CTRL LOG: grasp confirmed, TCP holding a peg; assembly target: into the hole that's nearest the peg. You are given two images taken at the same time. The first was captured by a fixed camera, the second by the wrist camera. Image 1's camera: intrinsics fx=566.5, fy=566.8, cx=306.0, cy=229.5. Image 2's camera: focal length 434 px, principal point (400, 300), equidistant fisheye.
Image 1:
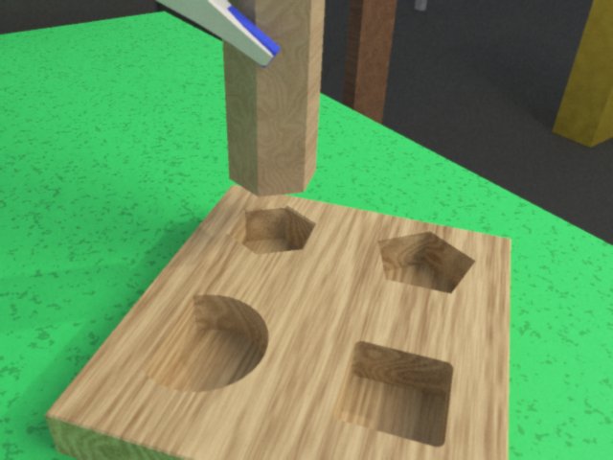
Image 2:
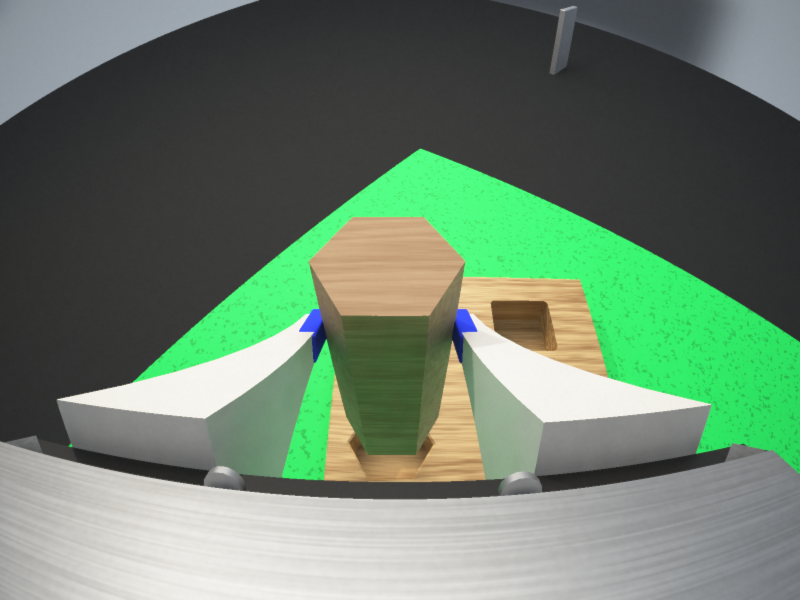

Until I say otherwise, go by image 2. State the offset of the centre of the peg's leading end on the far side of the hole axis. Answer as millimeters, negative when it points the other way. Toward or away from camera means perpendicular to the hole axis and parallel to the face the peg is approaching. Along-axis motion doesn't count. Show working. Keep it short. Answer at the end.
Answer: Image 2: tip at (392, 417), hole at (391, 443)
Image 1: tip at (273, 174), hole at (272, 228)
Let g be the gap along the axis, d the offset away from image 2's camera, and s the offset to the right in image 2
s ≈ 1.1 mm
In image 2 it looks 11.4 mm out along the axis: 0.35 g + 0.94 d - 0.01 s = 11.4
In image 1 it looks 24.4 mm out along the axis: 0.82 g - 0.16 d - 0.56 s = 24.4
Solving: g = 30.6 mm, d = 0.7 mm
Final answer: 0.7

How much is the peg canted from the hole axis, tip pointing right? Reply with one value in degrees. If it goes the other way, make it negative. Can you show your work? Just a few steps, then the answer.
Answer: Tip at (392, 417)
50 mm back along its center line: (389, 358)
If it were straight, that would be at (389, 358)
The difference has a component of 0.0 px right
At about 2.95 px/mm, that's 0.0 / 2.95 = 0.0 mm
Its top leans asin(0.0 / 50) = 0° that way
Final answer: 0
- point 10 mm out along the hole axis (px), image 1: (272, 211)
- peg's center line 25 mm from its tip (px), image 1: (273, 124)
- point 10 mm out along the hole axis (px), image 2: (390, 436)
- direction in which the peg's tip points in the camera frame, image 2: [0.00, 0.63, 0.77]
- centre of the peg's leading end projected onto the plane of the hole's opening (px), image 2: (393, 442)
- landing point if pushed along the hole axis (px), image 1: (272, 229)
